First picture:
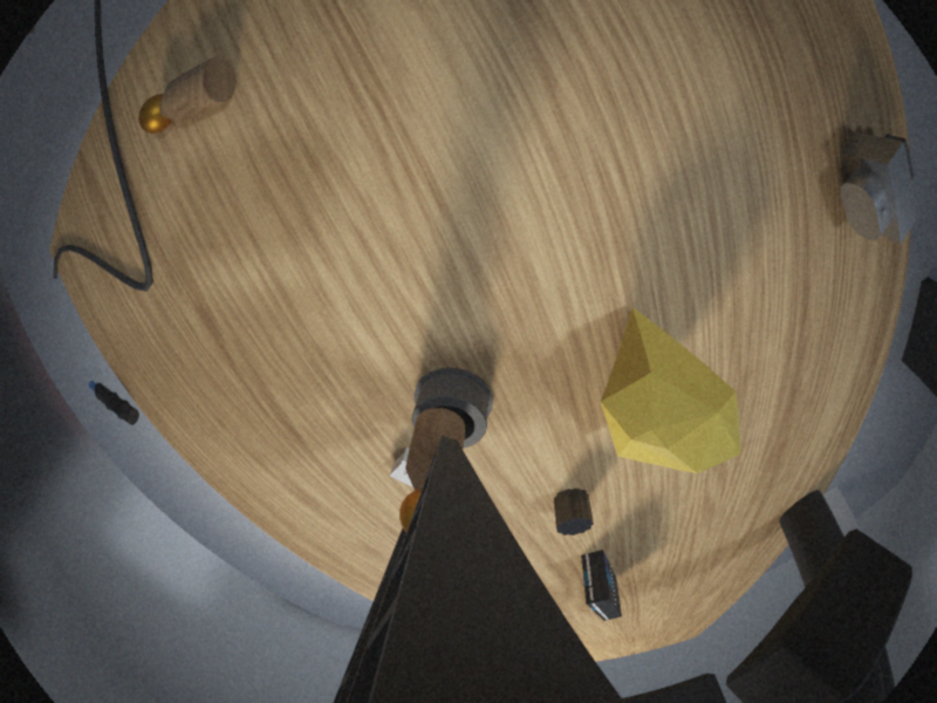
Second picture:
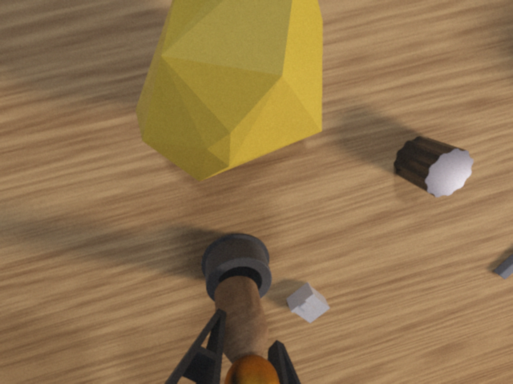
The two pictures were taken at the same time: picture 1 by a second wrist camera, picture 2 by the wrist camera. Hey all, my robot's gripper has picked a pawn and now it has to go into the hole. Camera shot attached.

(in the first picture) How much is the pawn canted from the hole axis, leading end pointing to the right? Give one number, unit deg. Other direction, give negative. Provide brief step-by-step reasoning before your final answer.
Leading end at [440, 425]
10 mm back along its center line: [437, 444]
If it were straight, that would be at [436, 444]
The difference has a component of 1.0 px to the right
At about 2.64 px/mm, that's 1.0 / 2.64 = 0.4 mm
Its rear end leans asin(0.4 / 10) = 2° that way, so its leading end points to the left
Answer: -2
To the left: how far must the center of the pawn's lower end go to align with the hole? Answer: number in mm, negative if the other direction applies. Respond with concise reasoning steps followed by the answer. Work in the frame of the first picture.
Leading end at [440, 425], hole at [448, 425]
Gap along the axis ≈ 1.8 mm
Pushed straight in, it lands at [440, 422]
Its miss has a component of 8.5 px to the left
Scale that way ≈ 2.47 px/mm
Offset = 8.5 / 2.47 = 3.4 mm
Answer: -3.4
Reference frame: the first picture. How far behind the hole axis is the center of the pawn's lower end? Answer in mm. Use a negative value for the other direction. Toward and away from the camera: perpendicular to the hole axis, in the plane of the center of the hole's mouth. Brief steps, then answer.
The first picture: leading end at [440, 425], hole at [448, 425]
The second picture: leading end at [236, 292], hole at [239, 284]
Let g be the gap along the axis, d the offset away from the first picture's camera, and s the offset to the right in the first picture
s ≈ -3.4 mm
In the first picture it looks 0.8 mm out along the axis: 0.72 g + 0.7 d + 0.01 s = 0.8
In the second picture it looks -2.3 mm across the axis (right is positive): 0.88 d + 0.48 s = -2.3
Solving: g = 1.9 mm, d = -0.8 mm
Answer: -0.8
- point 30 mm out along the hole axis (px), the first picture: [438, 485]
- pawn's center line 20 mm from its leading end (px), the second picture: [242, 329]
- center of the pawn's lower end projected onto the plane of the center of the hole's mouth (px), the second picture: [235, 289]
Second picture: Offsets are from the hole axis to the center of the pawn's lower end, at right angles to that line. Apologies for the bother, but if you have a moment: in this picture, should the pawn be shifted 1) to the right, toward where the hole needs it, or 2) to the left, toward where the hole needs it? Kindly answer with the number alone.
1
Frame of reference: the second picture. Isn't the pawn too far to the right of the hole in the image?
No
